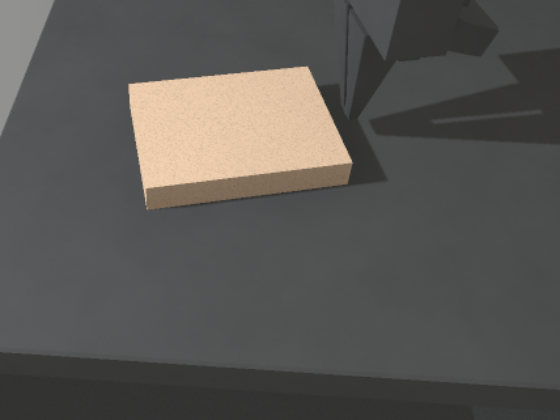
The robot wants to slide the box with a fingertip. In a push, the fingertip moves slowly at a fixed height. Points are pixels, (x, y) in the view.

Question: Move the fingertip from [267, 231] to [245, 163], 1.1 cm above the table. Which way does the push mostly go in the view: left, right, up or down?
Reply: up

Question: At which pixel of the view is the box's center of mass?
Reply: [233, 132]

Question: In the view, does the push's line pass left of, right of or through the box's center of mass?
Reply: Through it

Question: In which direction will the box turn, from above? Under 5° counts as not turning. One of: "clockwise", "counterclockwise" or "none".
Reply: none
